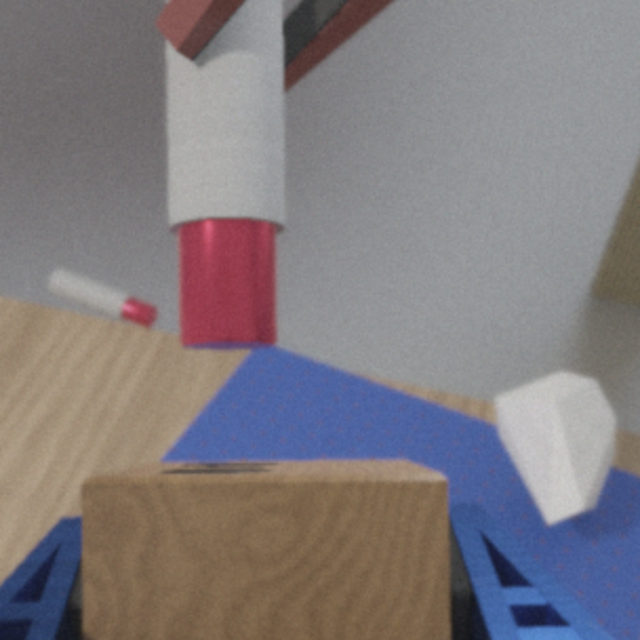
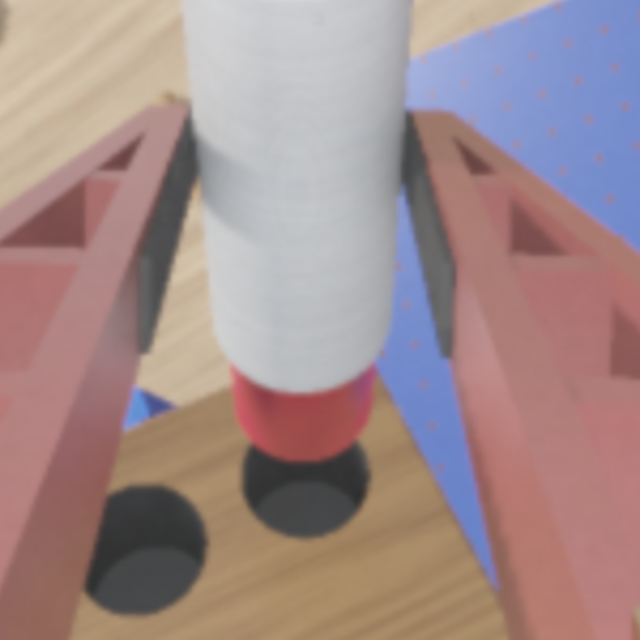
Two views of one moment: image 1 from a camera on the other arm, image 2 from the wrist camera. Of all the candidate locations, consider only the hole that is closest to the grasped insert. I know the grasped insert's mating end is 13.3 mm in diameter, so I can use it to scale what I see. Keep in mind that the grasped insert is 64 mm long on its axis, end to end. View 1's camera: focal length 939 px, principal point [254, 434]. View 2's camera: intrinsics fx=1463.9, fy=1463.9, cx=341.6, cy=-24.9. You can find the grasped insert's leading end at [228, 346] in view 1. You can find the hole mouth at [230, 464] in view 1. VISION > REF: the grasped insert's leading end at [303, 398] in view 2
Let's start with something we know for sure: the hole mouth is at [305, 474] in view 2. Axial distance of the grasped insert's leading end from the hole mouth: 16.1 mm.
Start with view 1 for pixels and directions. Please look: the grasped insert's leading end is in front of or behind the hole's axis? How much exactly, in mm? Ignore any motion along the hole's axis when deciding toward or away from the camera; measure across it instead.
0.0 mm
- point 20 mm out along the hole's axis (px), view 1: [228, 317]
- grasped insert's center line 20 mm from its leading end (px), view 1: [226, 199]
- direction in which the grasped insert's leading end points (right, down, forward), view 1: [0.01, 1.00, 0.01]
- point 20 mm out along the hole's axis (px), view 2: [303, 378]
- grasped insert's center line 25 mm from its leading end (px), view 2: [301, 252]
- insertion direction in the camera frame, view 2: [-0.01, 0.70, 0.72]
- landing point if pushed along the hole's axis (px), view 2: [305, 474]
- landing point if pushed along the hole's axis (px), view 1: [230, 464]
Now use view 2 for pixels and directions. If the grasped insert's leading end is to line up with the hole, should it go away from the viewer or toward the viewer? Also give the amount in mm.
0.0 mm
